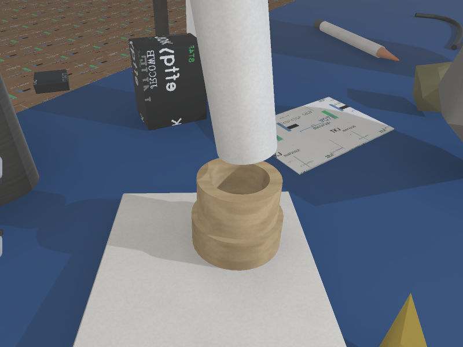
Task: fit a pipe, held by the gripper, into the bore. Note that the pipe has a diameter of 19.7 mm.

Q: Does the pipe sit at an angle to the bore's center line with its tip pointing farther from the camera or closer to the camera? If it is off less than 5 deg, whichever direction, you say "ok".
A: ok
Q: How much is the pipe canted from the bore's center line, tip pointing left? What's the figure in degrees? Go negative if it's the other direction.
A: -9.5
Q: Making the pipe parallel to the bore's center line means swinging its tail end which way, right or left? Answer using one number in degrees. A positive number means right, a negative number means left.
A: 9.5
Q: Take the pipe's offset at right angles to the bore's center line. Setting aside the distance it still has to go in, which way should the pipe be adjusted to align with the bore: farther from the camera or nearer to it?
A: Nearer
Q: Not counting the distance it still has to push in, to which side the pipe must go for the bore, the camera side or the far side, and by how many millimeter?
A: To the camera side, 2 mm.
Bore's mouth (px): (239, 176)
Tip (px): (246, 148)
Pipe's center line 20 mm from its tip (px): (239, 89)
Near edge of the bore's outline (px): (238, 194)
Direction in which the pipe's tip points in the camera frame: [0.13, 0.82, 0.56]
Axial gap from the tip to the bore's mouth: 0.010 m
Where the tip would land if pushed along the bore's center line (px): (245, 174)
